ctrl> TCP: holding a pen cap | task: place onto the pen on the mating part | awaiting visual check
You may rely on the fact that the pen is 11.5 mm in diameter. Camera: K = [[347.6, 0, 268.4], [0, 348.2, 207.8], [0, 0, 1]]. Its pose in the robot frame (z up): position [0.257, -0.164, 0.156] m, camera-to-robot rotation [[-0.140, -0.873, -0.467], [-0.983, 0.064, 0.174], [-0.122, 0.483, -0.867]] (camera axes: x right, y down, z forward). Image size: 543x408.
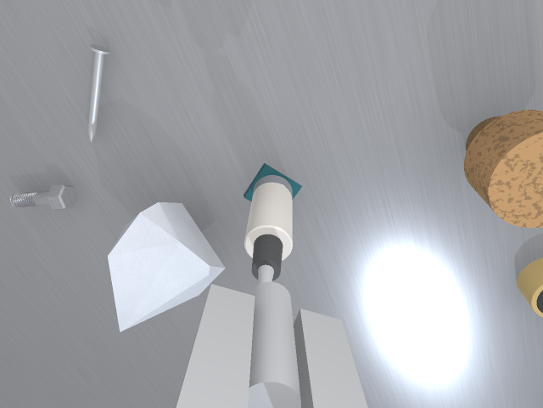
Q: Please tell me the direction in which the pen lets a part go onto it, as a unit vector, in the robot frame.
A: [0.05, 0.06, -1.00]
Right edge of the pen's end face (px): (269, 291)
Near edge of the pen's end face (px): (264, 287)
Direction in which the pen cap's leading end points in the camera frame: [0.00, -0.35, 0.94]
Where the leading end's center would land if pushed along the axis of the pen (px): (270, 292)
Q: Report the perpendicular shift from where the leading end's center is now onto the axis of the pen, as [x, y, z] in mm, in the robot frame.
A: [1.1, 1.8, 0.2]
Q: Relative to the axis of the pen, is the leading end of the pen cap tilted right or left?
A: Left
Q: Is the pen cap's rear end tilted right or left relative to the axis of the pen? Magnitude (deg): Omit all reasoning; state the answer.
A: Right, 2.2°
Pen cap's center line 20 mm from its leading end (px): (269, 342)
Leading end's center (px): (269, 299)
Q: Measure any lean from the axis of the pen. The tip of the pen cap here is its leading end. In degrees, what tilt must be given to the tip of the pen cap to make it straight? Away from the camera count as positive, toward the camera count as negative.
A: -11.5°
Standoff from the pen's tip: 3.1 mm
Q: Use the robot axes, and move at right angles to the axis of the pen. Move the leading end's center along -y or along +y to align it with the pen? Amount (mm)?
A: +y, 1.8 mm
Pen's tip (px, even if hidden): (264, 290)
